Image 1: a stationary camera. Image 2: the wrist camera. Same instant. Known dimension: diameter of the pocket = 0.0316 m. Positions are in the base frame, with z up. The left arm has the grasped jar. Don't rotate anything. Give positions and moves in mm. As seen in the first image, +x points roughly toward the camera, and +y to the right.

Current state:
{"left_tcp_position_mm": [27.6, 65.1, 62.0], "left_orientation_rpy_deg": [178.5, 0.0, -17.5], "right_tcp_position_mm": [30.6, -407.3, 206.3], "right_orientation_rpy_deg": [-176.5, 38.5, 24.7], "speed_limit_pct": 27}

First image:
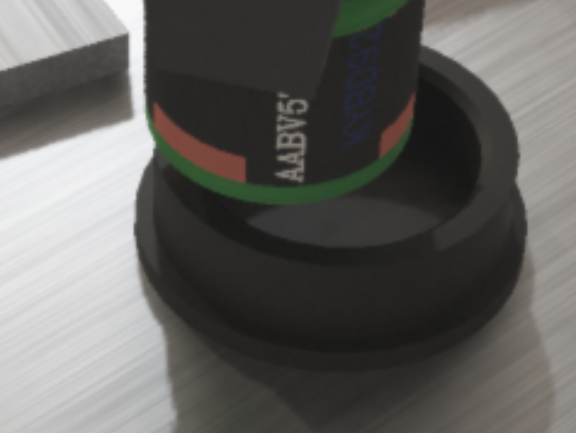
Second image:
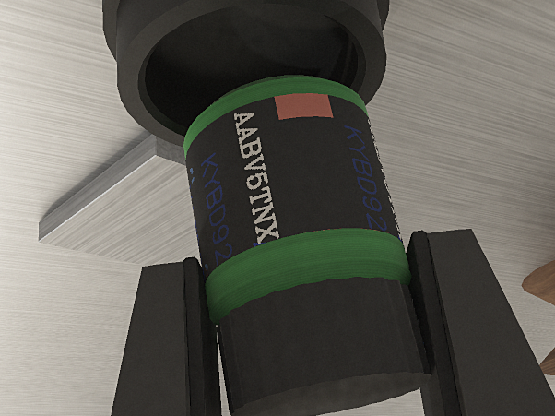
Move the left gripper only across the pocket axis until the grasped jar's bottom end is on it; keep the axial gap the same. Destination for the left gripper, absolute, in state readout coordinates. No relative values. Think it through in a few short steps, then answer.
Now at [27.6, 65.1, 62.0]
Move by [-0.4, 6.5, 0.0]
x: 27.6 - 0.4 = 27.2
y: 65.1 + 6.5 = 71.6
z: 62.0 + 0.0 = 62.0
Final answer: [27.2, 71.6, 62.0]
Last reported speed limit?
27%
